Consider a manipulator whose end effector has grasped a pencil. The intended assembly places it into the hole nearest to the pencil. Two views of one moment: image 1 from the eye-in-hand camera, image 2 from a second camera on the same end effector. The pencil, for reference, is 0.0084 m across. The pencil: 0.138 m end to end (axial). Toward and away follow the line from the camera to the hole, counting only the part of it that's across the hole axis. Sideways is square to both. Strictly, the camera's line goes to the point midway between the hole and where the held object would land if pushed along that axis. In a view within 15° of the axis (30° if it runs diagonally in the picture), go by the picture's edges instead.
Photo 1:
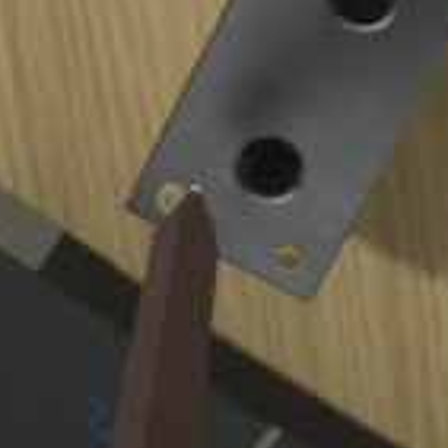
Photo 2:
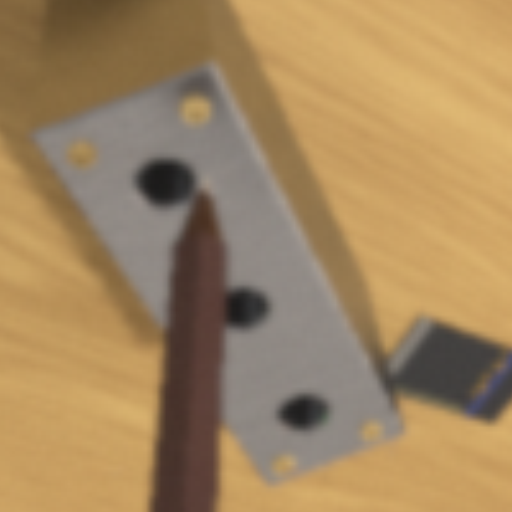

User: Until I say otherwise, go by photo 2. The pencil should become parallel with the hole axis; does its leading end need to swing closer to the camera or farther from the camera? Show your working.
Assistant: If it were straight, the pencil would be seen about 33° from end-on
It's seen about 39° from end-on
Its rear end leans 39 - 33 = 6° farther from the camera, so its leading end points closer to the camera
Final answer: Farther
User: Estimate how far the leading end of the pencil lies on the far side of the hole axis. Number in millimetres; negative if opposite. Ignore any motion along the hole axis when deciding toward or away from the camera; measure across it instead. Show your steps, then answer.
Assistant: Photo 2: leading end at (205, 178), hole at (165, 185)
Photo 1: leading end at (195, 187), hole at (269, 169)
Let g be the gap along the axis, d the offset away from photo 2's camera, and s the offset to the right in photo 2
s ≈ 5.8 mm
In photo 2 it looks -0.9 mm out along the axis: 0.55 g + 0.84 d - 0.02 s = -0.9
In photo 1 it looks 5.9 mm out along the axis: 0.4 g - 0.81 d - 0.43 s = 5.9
Solving: g = 8.2 mm, d = -6.3 mm
Final answer: -6.3
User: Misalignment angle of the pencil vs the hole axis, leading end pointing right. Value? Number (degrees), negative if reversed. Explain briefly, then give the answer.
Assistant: Leading end at (205, 178)
50 mm back along its center line: (187, 453)
If it were straight, that would be at (226, 421)
The difference has a component of 41.0 px left
At about 9.09 px/mm, that's 41.0 / 9.09 = 4.5 mm
Its rear end leans asin(4.5 / 50) = 5° that way, so its leading end points right
Final answer: 5
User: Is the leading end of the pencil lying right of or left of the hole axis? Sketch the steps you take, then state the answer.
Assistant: Leading end at (205, 178), hole at (165, 185)
Gap along the axis ≈ 8.2 mm
Pushed straight in, it lands at (202, 148)
Its miss has a component of 38.9 px right
Scale that way ≈ 6.75 px/mm
Offset = 38.9 / 6.75 = 5.8 mm
Final answer: Right
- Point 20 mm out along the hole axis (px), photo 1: (244, 229)
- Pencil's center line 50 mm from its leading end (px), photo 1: (165, 378)
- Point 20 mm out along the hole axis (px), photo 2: (169, 264)
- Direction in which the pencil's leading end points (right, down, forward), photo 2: [-0.12, -0.67, 0.73]
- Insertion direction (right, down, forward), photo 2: [-0.22, -0.60, 0.77]
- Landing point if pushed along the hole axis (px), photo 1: (207, 164)
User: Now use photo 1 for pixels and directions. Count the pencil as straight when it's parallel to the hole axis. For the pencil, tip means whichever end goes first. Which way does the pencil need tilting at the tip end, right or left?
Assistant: Right
